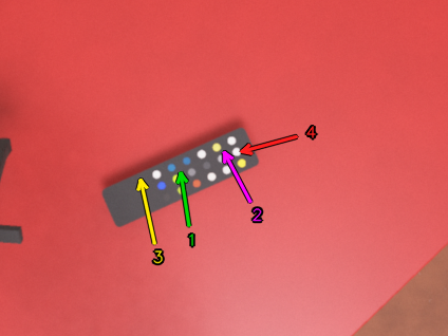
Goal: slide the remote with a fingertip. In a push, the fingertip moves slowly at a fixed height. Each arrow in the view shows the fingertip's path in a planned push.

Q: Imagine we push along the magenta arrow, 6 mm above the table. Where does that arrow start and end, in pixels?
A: From (250, 201) to (224, 152)

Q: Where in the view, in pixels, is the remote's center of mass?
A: (181, 176)

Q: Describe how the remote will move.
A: It slides, and turns counterclockwise by about 20° (seen from above).
